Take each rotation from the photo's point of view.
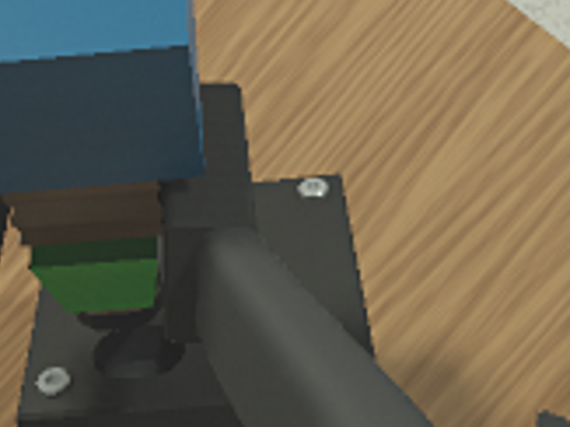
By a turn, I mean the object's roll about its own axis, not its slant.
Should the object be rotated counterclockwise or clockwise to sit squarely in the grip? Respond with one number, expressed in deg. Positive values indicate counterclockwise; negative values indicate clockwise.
-2
